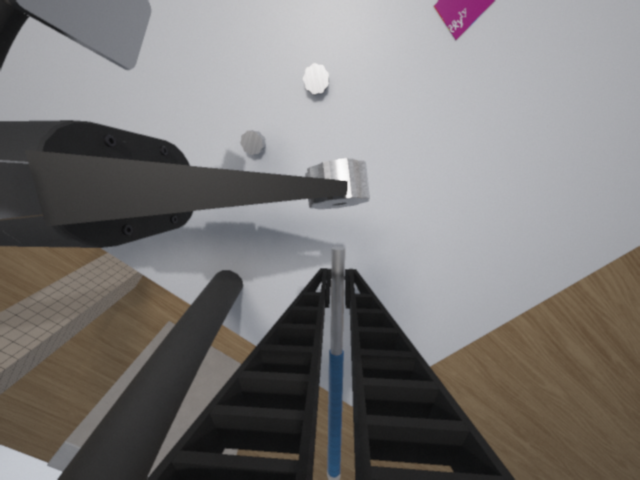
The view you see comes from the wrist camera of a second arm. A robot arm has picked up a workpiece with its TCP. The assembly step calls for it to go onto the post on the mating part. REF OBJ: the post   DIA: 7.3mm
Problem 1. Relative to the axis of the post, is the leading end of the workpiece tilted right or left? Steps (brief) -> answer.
Leading end at (339, 204)
10 mm back along its center line: (337, 184)
If it were straight, that would be at (340, 183)
The difference has a component of 2.8 px left
At about 2.05 px/mm, that's 2.8 / 2.05 = 1.4 mm
Its back end leans asin(1.4 / 10) = 8° that way, so its leading end points right
Answer: Right

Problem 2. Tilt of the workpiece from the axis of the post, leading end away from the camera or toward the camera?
Toward

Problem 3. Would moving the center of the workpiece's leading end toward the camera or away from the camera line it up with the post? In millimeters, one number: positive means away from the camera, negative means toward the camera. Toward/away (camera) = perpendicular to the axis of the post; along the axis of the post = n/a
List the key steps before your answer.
Leading end at (339, 204), post at (338, 248)
Gap along the axis ≈ 23.2 mm
Pushed straight on, it lands at (338, 249)
Its miss has a component of 1.4 px toward the camera
Scale that way ≈ 0.5 px/mm
Offset = 1.4 / 0.5 = 2.8 mm
Answer: 2.8
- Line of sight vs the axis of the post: 75°
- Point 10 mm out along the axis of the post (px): (339, 229)
